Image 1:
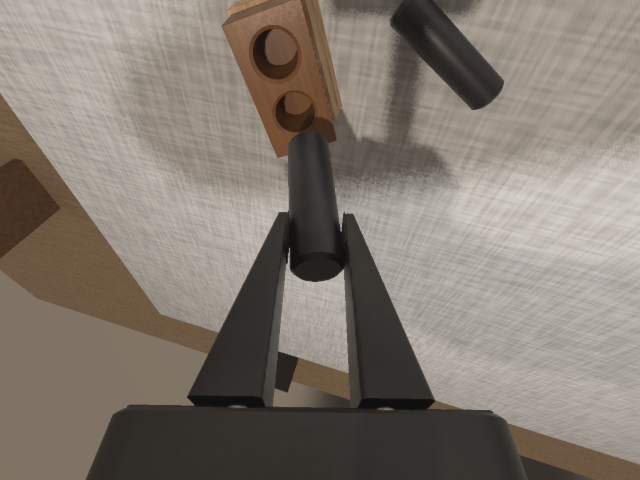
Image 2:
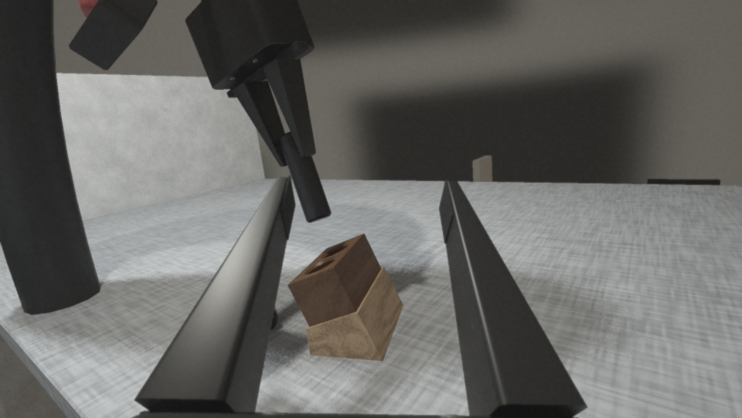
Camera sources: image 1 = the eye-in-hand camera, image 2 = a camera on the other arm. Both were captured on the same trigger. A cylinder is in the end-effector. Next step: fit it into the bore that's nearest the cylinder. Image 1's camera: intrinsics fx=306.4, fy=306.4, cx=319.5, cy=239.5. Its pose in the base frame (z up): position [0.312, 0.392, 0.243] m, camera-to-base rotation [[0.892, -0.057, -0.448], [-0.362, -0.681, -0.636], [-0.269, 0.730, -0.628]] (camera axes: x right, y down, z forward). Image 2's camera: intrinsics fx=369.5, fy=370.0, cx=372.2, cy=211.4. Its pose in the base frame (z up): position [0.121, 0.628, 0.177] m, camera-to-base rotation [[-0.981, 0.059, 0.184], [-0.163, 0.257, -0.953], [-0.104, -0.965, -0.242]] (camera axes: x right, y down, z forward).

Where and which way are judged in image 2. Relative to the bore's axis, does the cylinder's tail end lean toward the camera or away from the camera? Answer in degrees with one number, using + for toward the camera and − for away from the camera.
-8
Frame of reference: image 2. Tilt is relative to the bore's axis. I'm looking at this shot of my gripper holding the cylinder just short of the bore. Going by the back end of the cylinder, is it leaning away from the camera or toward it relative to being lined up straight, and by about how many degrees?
Away from the camera, 8°
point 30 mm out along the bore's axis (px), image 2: (320,220)
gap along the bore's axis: 30 mm
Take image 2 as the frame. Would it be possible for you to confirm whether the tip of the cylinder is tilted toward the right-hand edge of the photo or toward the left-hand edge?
It is tilted toward the left-hand edge.
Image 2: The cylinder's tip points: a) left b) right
a
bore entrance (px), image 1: (295,114)
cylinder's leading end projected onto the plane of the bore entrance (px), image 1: (306,125)
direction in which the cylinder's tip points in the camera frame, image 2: [0.33, 0.94, -0.03]
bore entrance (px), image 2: (335,250)
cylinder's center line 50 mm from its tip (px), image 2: (302,167)
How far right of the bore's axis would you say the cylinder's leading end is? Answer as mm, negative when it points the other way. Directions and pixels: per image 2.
0
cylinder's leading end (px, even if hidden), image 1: (308,147)
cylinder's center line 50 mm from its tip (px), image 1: (313,213)
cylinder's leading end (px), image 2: (319,219)
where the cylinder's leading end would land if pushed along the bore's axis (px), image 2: (334,248)
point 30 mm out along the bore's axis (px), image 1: (295,135)
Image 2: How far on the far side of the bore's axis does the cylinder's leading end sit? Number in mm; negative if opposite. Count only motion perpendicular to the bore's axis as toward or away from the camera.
10
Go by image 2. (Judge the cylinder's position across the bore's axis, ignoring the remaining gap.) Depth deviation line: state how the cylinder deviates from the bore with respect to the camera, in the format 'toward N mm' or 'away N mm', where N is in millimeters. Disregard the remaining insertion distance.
away 10 mm
